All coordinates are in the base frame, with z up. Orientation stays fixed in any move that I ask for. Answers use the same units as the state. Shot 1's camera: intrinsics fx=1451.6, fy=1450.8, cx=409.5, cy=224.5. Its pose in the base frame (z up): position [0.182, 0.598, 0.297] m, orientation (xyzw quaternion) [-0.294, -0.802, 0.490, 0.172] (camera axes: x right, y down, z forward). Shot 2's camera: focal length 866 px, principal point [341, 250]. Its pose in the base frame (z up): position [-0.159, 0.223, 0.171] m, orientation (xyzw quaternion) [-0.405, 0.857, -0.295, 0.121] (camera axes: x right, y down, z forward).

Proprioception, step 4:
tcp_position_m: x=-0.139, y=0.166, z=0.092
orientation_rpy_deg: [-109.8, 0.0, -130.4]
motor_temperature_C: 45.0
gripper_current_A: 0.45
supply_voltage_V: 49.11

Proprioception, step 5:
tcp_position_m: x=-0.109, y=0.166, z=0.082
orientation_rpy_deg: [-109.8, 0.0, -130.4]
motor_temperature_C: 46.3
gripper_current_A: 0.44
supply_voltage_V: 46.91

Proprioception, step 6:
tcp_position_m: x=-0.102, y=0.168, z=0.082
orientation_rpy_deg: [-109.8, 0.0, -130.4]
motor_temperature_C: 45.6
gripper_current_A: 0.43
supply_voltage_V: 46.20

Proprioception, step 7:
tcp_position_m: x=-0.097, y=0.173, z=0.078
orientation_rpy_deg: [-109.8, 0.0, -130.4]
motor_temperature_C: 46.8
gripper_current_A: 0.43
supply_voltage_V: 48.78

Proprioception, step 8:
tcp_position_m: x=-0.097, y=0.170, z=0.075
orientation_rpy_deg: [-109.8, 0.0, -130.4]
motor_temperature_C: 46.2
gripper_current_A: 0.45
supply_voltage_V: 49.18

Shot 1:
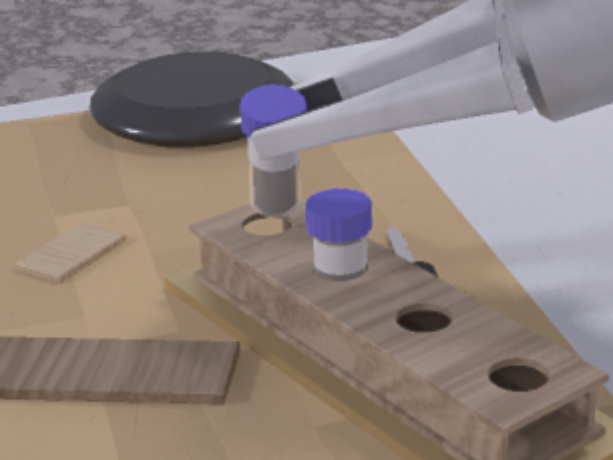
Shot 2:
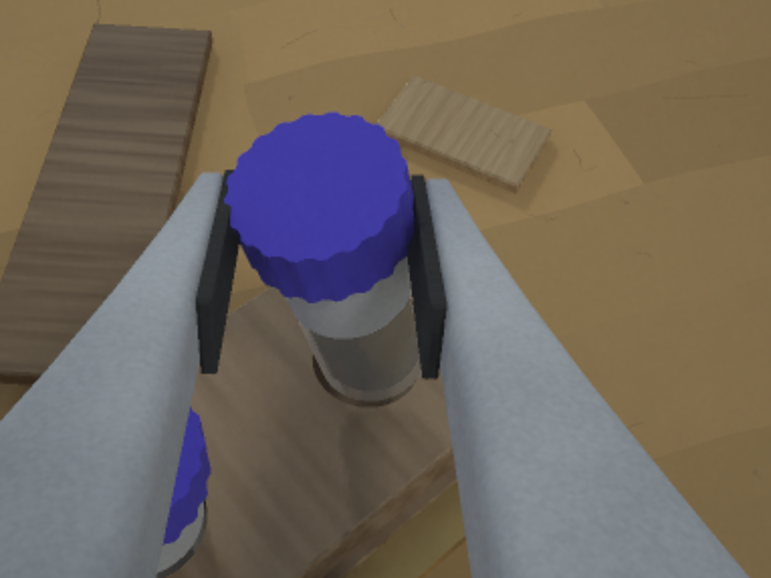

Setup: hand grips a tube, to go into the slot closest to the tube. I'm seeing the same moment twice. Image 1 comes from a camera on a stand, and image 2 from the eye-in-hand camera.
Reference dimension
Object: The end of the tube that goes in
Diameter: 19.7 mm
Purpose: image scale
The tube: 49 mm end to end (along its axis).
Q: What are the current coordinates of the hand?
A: x=-0.097, y=0.170, z=0.075
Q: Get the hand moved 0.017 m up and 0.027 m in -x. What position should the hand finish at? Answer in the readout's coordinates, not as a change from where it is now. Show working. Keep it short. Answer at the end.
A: Now at x=-0.097, y=0.170, z=0.075
Move by x=-0.027, y=0.000, z=0.017
x: -0.097 - 0.027 = -0.124
y: 0.170 + 0.000 = 0.170
z: 0.075 + 0.017 = 0.092
So: x=-0.124, y=0.170, z=0.092
